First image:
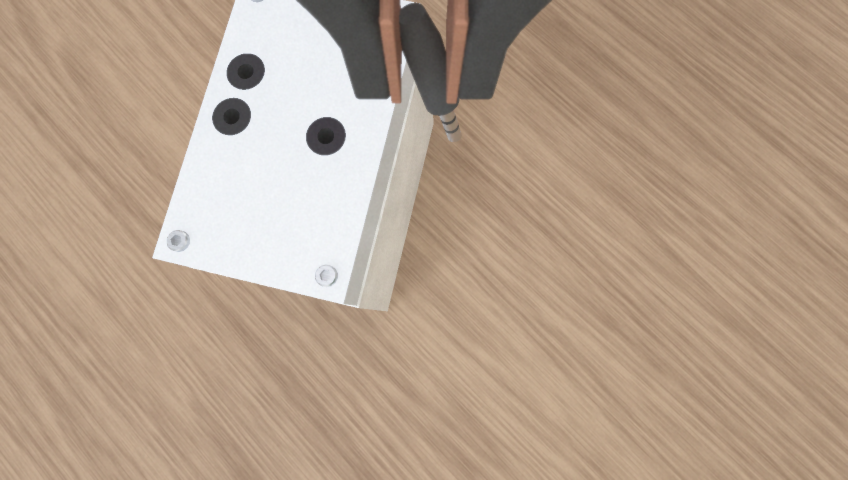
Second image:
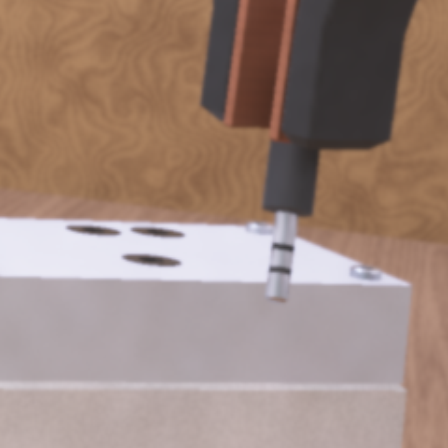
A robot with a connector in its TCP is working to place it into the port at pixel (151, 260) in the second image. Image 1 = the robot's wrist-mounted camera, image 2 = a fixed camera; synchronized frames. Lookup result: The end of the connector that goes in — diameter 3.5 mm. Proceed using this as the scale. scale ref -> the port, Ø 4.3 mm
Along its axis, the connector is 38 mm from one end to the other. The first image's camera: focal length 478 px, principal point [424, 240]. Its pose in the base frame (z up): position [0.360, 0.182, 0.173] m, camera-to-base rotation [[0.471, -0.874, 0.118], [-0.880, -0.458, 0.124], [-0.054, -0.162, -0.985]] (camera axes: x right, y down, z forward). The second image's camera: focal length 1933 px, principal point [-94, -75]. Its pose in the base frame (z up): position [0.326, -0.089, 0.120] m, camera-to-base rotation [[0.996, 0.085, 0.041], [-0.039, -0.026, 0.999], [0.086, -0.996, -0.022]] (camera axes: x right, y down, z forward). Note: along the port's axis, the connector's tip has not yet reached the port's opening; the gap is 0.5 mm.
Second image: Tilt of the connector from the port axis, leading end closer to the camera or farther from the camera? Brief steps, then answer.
If it were straight, the connector would be seen about 79° from end-on
It's seen about 97° from end-on
Its back end leans 97 - 79 = 18° farther from the camera, so its leading end points closer to the camera
Answer: closer
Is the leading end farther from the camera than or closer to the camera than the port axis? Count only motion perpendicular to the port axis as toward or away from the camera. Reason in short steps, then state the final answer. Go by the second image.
The second image: leading end at [276, 302], port at [151, 260]
The first image: leading end at [455, 137], port at [325, 136]
Let g be the gap along the axis, d the offset away from the second image's camera, and s the offset to the right in the second image
s ≈ 20.0 mm
In the second image it looks -4.2 mm out along the axis: 0.98 g + 0.18 d - 0.01 s = -4.2
In the first image it looks -17.1 mm out along the axis: 0.44 g + 0.87 d + 0.24 s = -17.1
Solving: g = 0.6 mm, d = -25.5 mm
Answer: closer
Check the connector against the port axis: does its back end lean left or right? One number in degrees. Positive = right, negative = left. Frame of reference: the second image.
2
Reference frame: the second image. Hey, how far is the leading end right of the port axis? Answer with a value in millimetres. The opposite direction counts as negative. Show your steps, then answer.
Leading end at [276, 302], port at [151, 260]
Gap along the axis ≈ 0.5 mm
Pushed straight in, it lands at [275, 305]
Its miss has a component of 127.5 px right
Scale that way ≈ 6.36 px/mm
Offset = 127.5 / 6.36 = 20.0 mm
Answer: 20.0
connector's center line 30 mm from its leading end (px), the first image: [422, 47]
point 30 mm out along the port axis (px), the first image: [285, 76]
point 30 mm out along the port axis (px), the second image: [167, 81]
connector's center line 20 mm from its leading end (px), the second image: [291, 173]
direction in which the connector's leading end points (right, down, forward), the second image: [-0.17, 0.94, -0.28]
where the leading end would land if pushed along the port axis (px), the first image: [455, 138]
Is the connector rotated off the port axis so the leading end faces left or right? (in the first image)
right
